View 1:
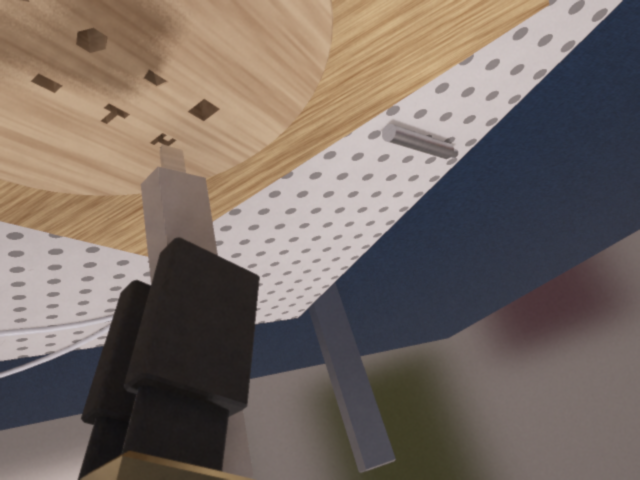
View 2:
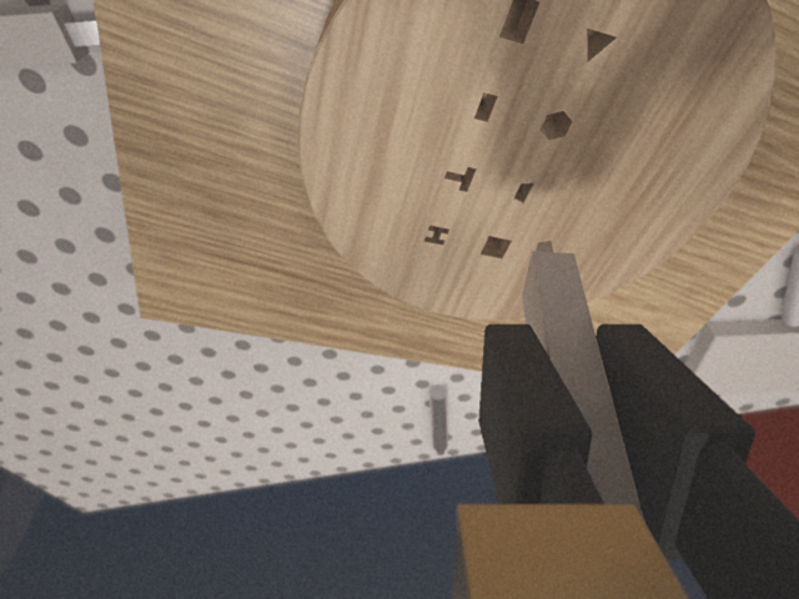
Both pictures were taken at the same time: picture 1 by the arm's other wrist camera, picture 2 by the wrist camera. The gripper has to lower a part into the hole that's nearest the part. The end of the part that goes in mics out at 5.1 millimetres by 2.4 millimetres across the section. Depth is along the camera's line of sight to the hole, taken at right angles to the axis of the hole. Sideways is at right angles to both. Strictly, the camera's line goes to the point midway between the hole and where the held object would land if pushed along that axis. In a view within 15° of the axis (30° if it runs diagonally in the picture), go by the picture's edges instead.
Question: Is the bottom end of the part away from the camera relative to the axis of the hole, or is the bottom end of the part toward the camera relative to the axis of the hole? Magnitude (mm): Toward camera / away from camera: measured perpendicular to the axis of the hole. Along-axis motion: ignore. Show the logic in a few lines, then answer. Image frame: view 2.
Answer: View 2: tip at (542, 249), hole at (523, 192)
View 1: tip at (169, 149), hole at (154, 79)
Let g be the gap along the axis, d the offset away from view 2's camera, and s the offset to the right in view 2
s ≈ 0.0 mm
In view 2 it looks 12.0 mm out along the axis: 0.57 g + 0.82 d = 12.0
In view 1 it looks 0.0 mm across the axis (right is positive): 0.98 d + 0.19 s = 0.0
Solving: g = 21.1 mm, d = 0.0 mm
So: 0.0 mm
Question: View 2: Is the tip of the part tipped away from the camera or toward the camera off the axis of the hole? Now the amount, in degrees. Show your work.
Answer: Tip at (542, 249)
30 mm back along its center line: (564, 366)
If it were straight, that would be at (581, 369)
The difference has a component of 5.9 px toward the camera
At about 3.77 px/mm, that's 5.9 / 3.77 = 1.6 mm
Its back end leans asin(1.6 / 30) = 3° that way, so its tip points away from the camera
So: 3° away
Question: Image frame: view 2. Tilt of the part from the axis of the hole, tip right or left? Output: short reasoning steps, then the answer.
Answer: Tip at (542, 249)
30 mm back along its center line: (564, 366)
If it were straight, that would be at (581, 369)
The difference has a component of 15.5 px left
At about 6.6 px/mm, that's 15.5 / 6.6 = 2.3 mm
Its back end leans asin(2.3 / 30) = 4° that way, so its tip points right
So: Right
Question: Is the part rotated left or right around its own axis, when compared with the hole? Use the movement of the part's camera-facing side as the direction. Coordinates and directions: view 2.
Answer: Left
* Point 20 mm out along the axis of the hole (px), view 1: (168, 145)
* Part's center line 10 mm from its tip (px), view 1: (174, 189)
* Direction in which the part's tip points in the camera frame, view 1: [-0.22, -0.90, 0.37]
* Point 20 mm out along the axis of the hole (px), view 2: (540, 246)
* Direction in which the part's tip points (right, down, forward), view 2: [0.09, -0.69, 0.72]
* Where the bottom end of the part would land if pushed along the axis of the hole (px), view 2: (523, 192)
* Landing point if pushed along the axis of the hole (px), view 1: (154, 79)
